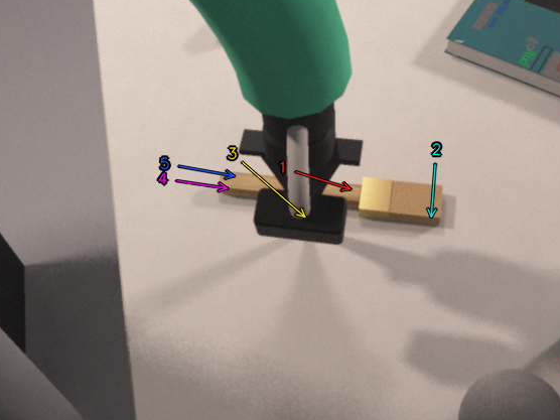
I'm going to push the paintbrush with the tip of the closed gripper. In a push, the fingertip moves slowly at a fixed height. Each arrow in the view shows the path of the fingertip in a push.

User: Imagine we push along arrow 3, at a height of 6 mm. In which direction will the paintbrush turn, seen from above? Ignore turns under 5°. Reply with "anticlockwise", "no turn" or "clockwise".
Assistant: anticlockwise
